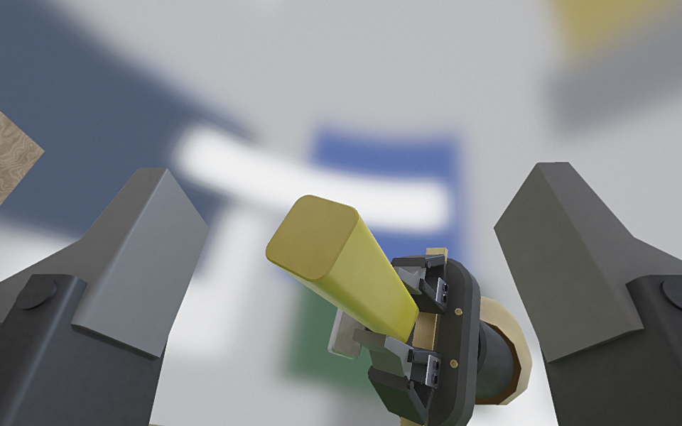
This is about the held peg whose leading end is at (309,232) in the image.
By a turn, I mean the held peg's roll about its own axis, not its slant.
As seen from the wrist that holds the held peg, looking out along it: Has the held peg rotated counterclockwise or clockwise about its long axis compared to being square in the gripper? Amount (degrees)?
counterclockwise, 14°
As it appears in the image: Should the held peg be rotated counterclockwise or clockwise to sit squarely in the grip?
counterclockwise
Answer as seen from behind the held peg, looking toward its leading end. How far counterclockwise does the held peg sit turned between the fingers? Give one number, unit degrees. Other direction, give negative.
14
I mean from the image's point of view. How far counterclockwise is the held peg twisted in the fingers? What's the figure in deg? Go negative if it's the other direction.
-14
